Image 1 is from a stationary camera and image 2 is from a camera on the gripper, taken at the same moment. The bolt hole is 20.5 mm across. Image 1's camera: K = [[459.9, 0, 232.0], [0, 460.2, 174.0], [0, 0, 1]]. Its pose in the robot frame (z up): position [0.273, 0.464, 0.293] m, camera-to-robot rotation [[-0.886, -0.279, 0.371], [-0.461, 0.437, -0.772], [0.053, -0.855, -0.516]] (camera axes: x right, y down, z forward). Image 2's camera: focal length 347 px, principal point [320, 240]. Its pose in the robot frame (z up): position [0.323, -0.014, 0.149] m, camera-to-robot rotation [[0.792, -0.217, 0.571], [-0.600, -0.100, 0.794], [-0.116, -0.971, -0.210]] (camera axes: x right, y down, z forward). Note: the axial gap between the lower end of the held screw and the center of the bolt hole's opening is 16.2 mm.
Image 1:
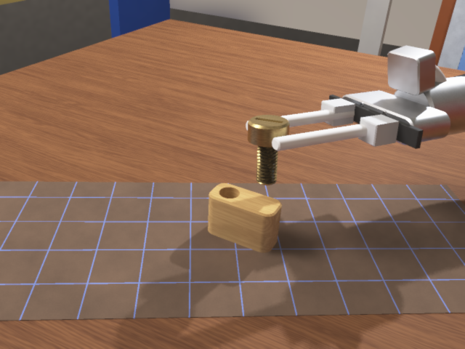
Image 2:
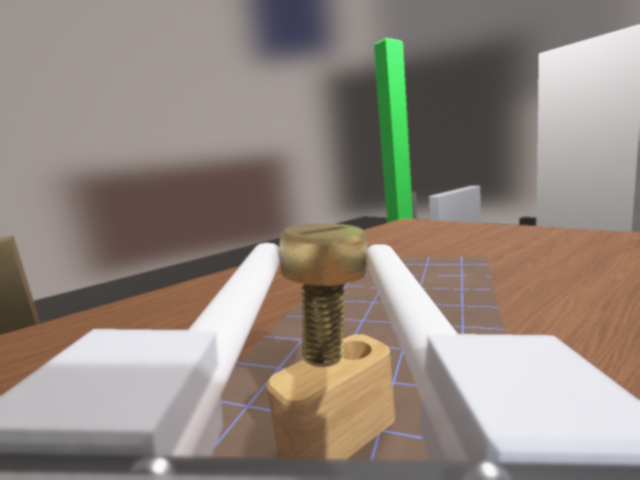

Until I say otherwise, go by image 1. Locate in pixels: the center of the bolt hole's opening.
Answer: [229, 192]
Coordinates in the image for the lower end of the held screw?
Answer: [266, 181]
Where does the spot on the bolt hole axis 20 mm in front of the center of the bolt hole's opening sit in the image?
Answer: [230, 175]
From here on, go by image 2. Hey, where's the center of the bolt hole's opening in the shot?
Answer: [353, 349]
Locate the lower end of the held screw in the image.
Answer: [322, 356]
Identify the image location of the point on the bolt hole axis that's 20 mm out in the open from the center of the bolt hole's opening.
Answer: [350, 317]
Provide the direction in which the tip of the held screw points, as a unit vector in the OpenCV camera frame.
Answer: [-0.01, 0.98, 0.22]
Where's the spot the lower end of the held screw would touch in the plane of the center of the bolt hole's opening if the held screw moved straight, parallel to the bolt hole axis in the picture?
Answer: [326, 386]
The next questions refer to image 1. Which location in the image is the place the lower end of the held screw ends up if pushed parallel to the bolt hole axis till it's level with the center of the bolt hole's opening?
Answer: [264, 195]
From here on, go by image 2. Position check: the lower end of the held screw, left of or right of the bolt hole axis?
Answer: Left
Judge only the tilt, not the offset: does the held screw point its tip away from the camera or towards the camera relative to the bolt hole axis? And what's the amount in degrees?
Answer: 0.4° away
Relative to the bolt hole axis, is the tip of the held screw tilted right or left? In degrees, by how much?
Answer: 7.1° left
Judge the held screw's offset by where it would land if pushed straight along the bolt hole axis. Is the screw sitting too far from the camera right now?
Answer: No
